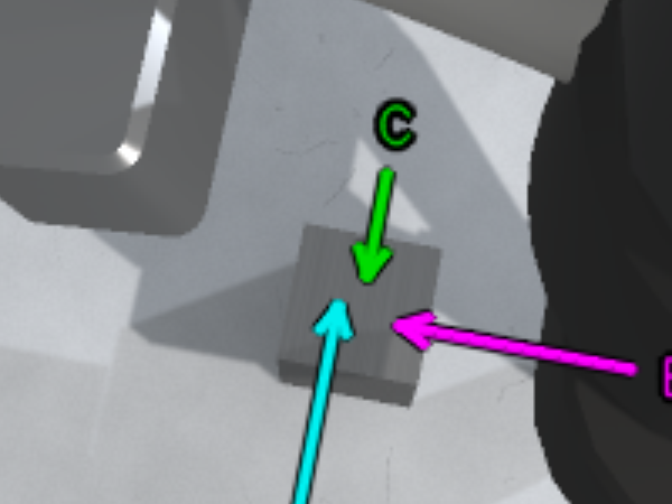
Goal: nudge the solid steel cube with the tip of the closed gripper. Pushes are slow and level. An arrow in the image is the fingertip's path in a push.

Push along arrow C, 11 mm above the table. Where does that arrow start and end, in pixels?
From (387, 173) to (367, 276)

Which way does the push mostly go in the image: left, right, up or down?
down

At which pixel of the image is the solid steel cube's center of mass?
(358, 318)

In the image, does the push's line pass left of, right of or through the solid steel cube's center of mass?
Through it

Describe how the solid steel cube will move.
It slides along with almost no turn.
